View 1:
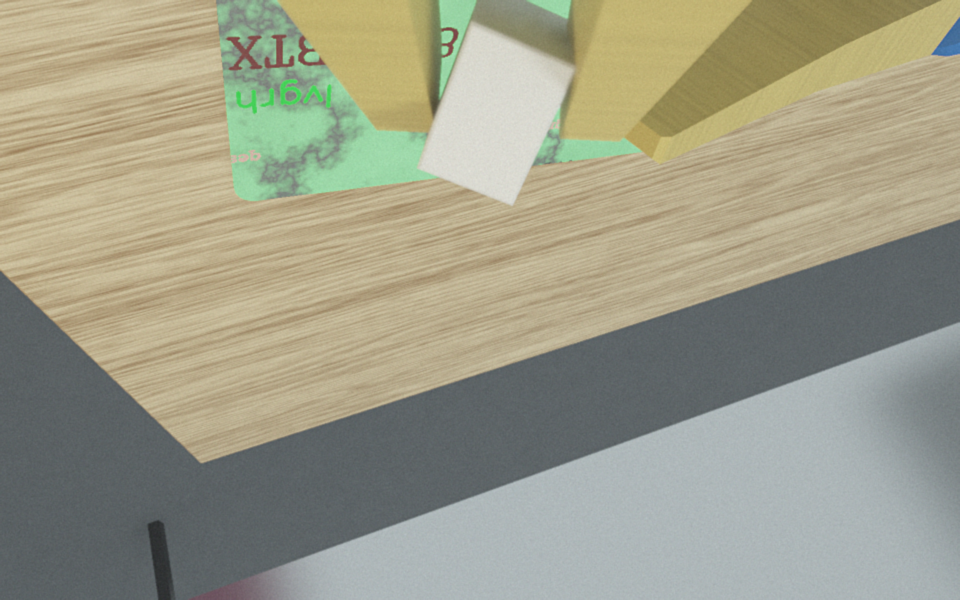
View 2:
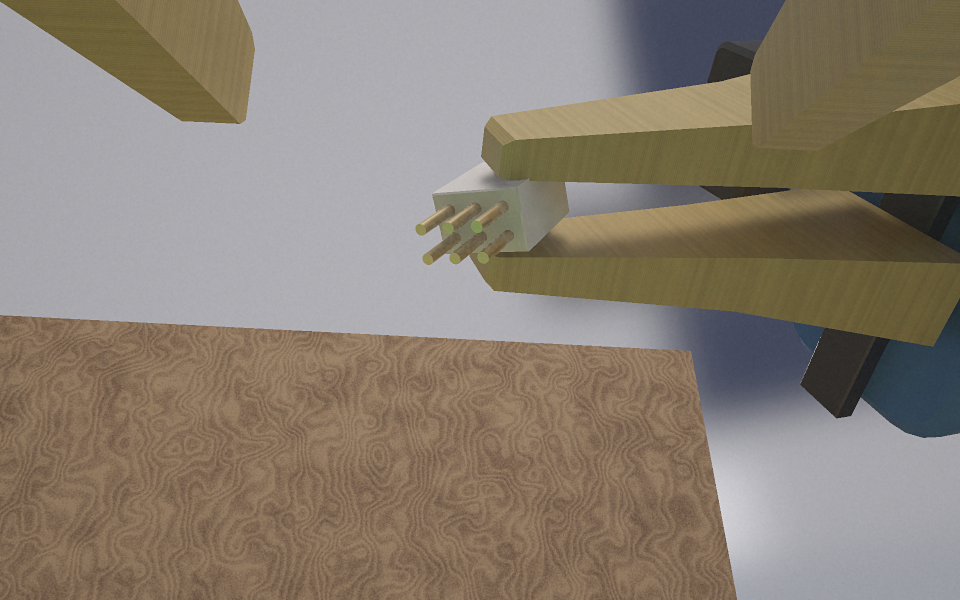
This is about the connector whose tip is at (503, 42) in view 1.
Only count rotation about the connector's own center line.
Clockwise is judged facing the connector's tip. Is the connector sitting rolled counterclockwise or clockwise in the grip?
counterclockwise

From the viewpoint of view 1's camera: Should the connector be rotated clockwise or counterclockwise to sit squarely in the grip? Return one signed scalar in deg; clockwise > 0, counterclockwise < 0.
-20

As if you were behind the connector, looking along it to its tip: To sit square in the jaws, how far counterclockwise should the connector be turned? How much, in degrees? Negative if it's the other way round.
20
